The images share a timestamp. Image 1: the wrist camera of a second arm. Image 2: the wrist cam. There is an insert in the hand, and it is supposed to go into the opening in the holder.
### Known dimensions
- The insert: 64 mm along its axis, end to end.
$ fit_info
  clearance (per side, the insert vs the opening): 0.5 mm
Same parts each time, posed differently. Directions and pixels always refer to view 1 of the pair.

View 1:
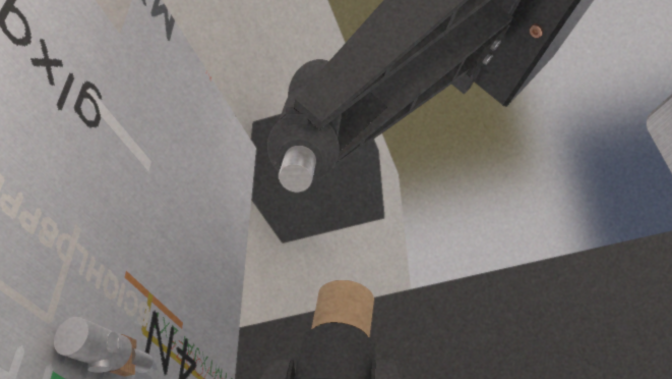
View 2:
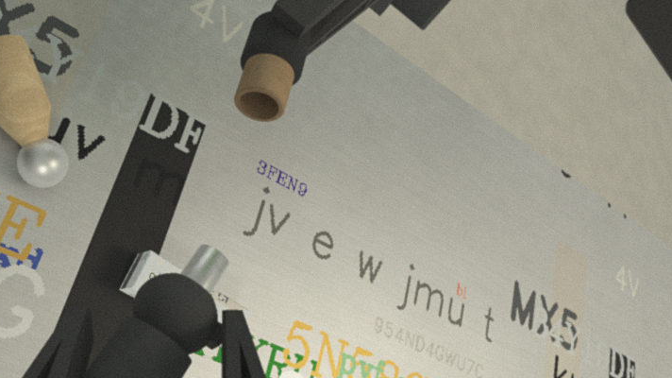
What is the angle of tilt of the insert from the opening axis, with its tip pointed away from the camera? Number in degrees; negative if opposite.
-16
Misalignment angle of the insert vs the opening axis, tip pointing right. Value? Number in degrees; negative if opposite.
1
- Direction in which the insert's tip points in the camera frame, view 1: [0.00, 0.57, -0.82]

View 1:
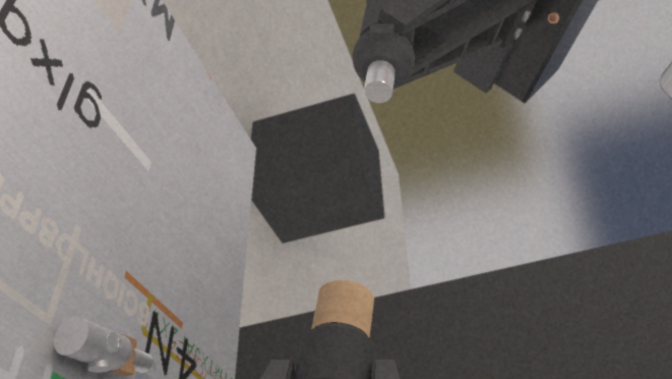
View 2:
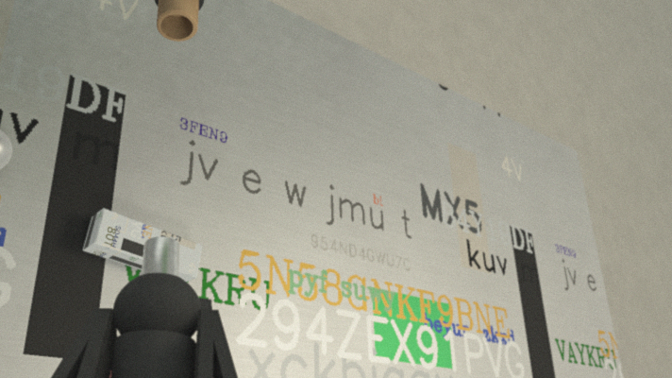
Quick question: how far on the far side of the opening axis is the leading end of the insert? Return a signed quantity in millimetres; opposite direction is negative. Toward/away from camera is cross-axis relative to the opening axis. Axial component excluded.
0.0
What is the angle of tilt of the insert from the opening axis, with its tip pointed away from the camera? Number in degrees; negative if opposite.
0
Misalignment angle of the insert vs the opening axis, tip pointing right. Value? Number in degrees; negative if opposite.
0
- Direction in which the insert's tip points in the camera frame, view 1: [-0.08, 0.76, -0.64]
